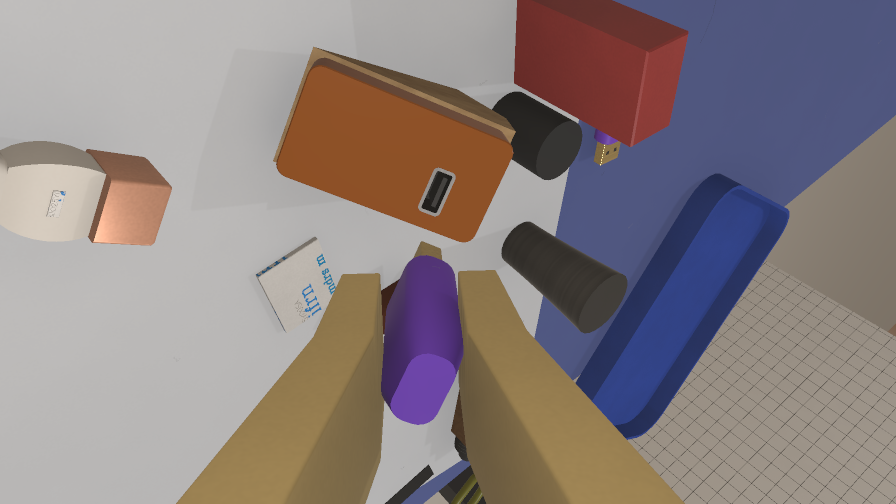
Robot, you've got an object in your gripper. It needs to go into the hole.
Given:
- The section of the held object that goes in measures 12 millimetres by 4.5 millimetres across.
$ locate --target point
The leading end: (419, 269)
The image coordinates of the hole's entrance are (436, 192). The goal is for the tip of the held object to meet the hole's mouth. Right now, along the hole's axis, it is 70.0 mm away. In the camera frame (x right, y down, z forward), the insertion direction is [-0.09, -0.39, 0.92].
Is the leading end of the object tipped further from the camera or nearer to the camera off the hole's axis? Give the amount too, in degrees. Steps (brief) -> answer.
Leading end at (419, 269)
30 mm back along its center line: (421, 340)
If it were straight, that would be at (428, 343)
The difference has a component of 5.0 px nearer to the camera
At about 5.28 px/mm, that's 5.0 / 5.28 = 0.9 mm
Its back end leans asin(0.9 / 30) = 2° that way, so its leading end points further from the camera
Answer: Further, 2 deg
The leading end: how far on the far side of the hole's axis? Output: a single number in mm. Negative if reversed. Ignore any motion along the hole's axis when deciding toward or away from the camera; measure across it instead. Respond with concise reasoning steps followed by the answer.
Leading end at (419, 269), hole at (436, 192)
Gap along the axis ≈ 70.0 mm
Pushed straight in, it lands at (407, 171)
Its miss has a component of 25.2 px nearer to the camera
Scale that way ≈ 3.25 px/mm
Offset = 25.2 / 3.25 = 7.8 mm
Answer: -7.8
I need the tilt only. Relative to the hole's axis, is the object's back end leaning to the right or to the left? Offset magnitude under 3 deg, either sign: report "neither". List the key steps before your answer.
Leading end at (419, 269)
30 mm back along its center line: (421, 340)
If it were straight, that would be at (428, 343)
The difference has a component of 6.2 px to the left
At about 6.06 px/mm, that's 6.2 / 6.06 = 1.0 mm
Its back end leans asin(1.0 / 30) = 2° that way, so its leading end points to the right
Answer: neither
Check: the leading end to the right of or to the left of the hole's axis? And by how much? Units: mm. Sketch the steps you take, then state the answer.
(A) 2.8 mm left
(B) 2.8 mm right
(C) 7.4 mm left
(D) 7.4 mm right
Leading end at (419, 269), hole at (436, 192)
Gap along the axis ≈ 70.0 mm
Pushed straight in, it lands at (407, 171)
Its miss has a component of 25.0 px to the left
Scale that way ≈ 3.39 px/mm
Offset = 25.0 / 3.39 = 7.4 mm
Answer: C
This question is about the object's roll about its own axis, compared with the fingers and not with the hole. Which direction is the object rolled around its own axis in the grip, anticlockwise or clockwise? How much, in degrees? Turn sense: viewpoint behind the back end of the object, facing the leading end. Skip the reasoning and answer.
Clockwise, 25 deg
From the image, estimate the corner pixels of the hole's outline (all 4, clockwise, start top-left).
(437, 170), (452, 176), (436, 213), (420, 207)
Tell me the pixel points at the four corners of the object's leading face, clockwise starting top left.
(421, 240), (441, 248), (418, 298), (398, 290)
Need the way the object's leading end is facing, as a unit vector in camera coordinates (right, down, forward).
[-0.05, -0.36, 0.93]
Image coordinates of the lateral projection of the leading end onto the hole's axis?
(460, 296)
